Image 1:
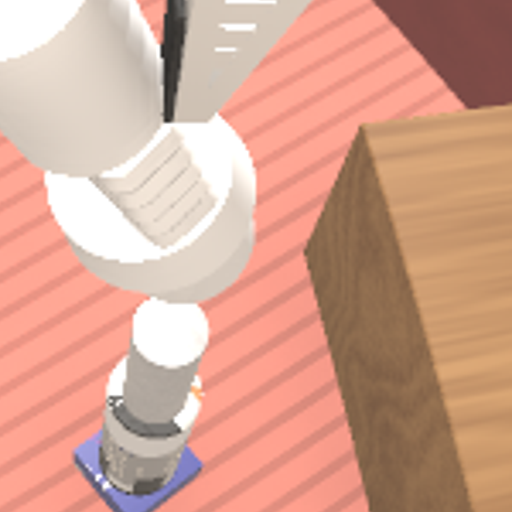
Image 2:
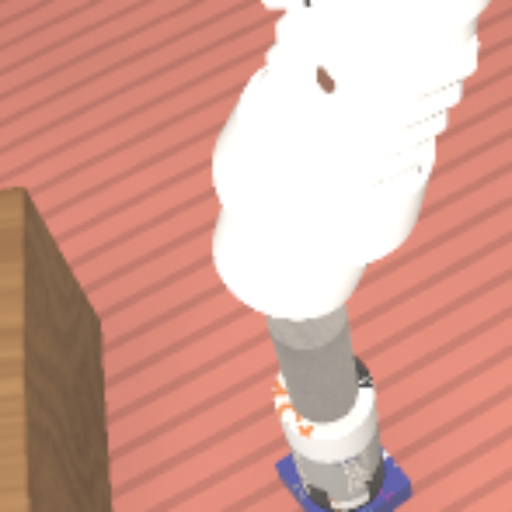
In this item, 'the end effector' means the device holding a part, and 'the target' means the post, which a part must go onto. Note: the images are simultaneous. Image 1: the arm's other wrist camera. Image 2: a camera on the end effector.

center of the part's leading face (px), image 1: [184, 236]
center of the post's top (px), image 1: [170, 330]
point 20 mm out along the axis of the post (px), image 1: [180, 291]
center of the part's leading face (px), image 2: [287, 254]
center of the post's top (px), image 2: [306, 312]
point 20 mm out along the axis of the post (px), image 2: [295, 263]
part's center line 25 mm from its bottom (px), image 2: [325, 160]
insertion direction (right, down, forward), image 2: [-0.01, 0.54, 0.84]
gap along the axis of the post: 33 mm
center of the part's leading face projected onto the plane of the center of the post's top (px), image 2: [306, 336]
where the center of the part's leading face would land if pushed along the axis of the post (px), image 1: [168, 306]
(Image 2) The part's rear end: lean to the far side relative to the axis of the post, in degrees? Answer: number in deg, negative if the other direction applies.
2
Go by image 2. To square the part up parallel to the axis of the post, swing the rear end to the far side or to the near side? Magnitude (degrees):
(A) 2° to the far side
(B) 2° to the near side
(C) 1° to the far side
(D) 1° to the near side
B
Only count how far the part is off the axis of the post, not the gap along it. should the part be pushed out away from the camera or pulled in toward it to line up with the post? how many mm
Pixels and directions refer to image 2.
pushed out away from the camera, 5 mm
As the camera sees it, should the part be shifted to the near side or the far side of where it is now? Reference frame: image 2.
the far side
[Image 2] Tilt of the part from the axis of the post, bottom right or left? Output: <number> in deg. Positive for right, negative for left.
-19
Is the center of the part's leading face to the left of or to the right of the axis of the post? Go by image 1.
left
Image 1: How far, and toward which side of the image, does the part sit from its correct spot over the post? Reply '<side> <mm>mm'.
left 1mm
